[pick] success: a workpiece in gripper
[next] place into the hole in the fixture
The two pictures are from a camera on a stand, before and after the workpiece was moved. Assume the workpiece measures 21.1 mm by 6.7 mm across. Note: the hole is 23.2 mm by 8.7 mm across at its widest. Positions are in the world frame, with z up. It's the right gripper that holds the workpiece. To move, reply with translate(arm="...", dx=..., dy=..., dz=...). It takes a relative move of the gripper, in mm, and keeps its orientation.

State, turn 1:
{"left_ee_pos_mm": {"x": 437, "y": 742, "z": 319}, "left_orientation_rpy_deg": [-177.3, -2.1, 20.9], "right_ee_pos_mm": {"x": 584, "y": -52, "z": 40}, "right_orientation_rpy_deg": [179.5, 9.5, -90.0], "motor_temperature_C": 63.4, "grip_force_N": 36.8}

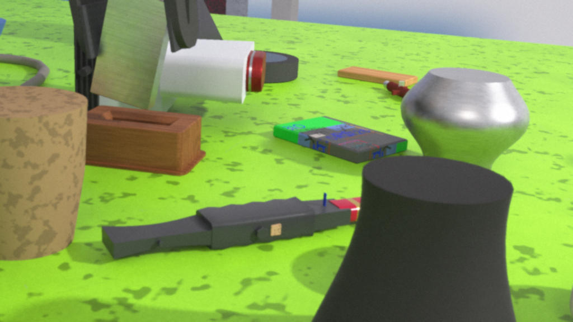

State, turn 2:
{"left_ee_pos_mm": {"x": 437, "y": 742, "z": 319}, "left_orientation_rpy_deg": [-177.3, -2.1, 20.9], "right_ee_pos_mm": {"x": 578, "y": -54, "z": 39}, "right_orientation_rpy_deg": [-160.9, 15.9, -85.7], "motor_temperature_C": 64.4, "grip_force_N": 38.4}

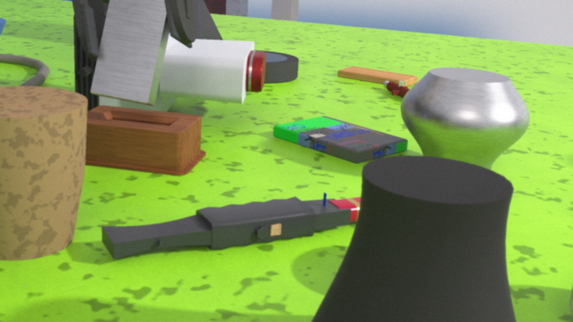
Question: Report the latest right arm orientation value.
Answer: [-160.9, 15.9, -85.7]
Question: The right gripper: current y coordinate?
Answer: -54 mm
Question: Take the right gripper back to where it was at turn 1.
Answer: translate(arm="right", dx=6, dy=2, dz=1)
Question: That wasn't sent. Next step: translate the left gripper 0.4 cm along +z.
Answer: translate(arm="left", dx=0, dy=0, dz=4)
